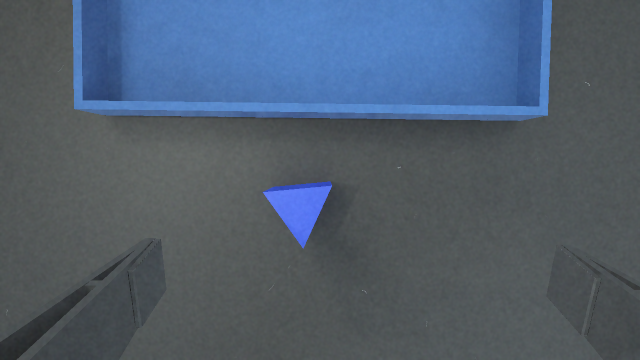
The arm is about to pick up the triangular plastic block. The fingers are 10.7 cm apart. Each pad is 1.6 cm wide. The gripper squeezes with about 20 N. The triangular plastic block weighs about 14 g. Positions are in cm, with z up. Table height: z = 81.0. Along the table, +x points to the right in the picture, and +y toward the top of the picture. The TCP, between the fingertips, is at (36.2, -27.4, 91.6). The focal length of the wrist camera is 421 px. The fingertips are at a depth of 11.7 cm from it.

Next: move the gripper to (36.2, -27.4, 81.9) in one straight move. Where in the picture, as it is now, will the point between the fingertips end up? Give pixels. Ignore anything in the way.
(341, 219)

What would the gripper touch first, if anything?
Nothing

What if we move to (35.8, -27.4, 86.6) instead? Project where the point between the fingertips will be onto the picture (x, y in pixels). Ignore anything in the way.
(337, 236)

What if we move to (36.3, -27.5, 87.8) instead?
(350, 244)

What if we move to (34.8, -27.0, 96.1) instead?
(294, 312)

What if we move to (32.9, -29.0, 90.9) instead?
(241, 315)

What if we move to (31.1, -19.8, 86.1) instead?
(218, 46)

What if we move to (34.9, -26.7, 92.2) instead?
(307, 247)

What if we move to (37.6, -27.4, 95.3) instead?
(449, 318)
